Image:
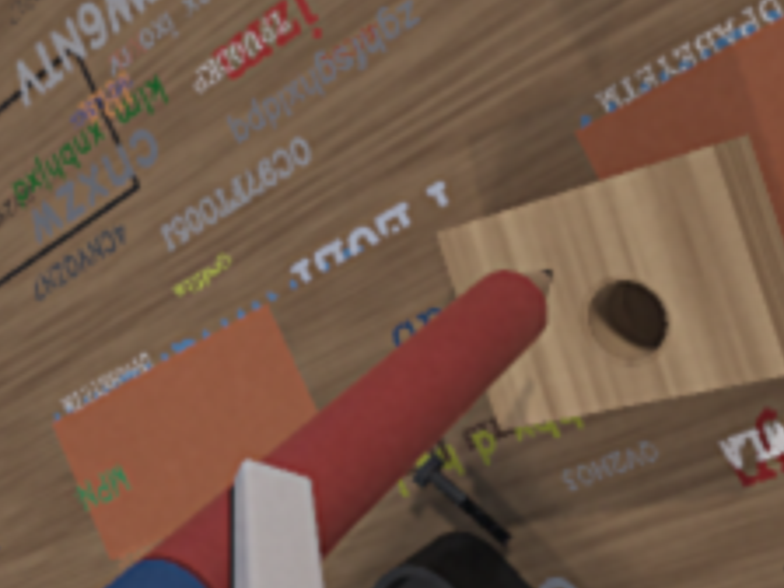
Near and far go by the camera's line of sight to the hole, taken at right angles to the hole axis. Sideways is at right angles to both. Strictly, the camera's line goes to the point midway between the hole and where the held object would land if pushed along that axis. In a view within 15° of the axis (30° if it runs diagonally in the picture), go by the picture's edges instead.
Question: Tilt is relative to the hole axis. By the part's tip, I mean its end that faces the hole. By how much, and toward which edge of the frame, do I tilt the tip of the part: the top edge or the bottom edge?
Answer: 9° toward the bottom edge
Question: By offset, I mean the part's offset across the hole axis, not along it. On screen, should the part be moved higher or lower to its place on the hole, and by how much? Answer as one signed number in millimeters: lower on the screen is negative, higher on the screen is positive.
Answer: -16.0 mm
